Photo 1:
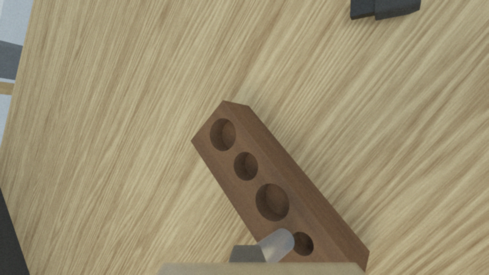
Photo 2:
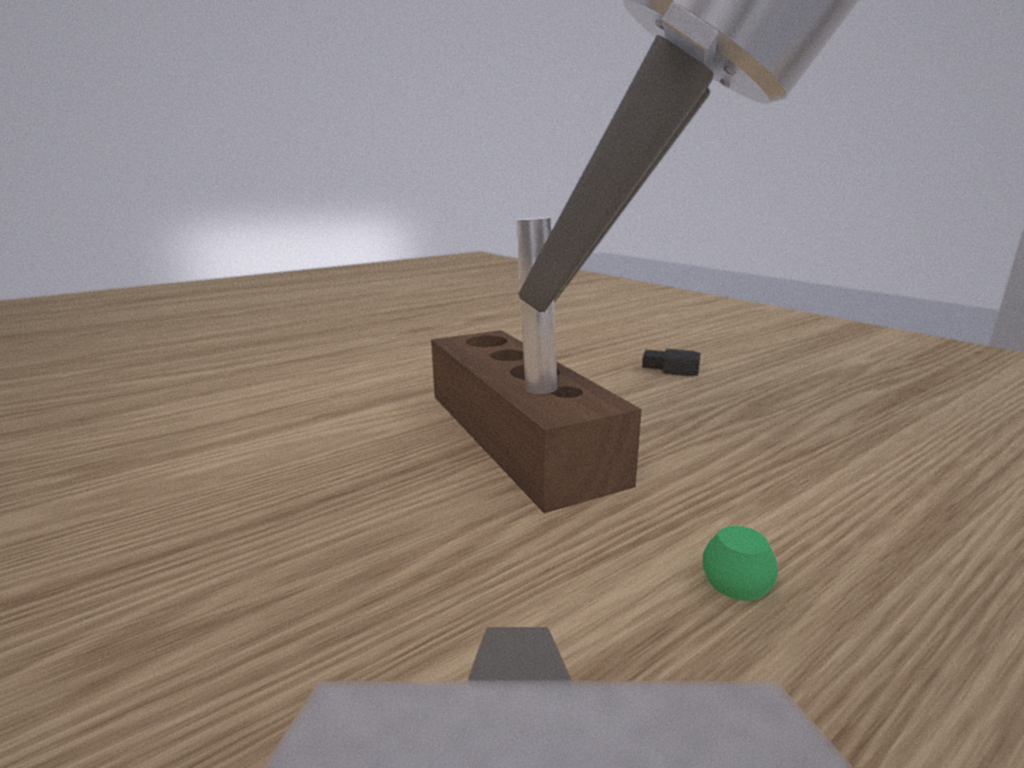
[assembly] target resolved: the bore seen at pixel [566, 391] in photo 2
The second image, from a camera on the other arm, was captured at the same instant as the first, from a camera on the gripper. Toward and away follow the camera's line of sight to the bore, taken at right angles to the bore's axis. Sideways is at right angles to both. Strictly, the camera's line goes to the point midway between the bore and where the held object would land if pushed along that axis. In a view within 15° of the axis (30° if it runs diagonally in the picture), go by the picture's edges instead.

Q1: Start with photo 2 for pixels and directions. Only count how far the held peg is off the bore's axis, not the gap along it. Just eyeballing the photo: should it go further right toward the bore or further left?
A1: It should go further right.
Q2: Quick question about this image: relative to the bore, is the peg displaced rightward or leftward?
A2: It's displaced leftward.
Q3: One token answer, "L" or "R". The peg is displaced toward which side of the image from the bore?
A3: L
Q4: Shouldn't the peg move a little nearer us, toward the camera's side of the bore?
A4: Yes
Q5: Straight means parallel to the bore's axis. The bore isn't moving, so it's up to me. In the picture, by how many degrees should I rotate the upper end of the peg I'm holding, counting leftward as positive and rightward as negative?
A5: -3°
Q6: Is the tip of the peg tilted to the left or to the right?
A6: The tip is tilted to the right.
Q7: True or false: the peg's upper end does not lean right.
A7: true
